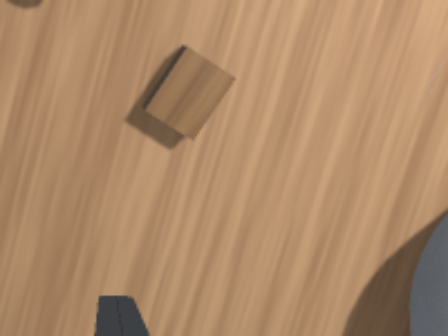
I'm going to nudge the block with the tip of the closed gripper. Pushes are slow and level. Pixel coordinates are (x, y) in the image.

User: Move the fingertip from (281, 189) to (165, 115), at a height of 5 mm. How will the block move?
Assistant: It slides, and turns clockwise by about 40° (seen from above).
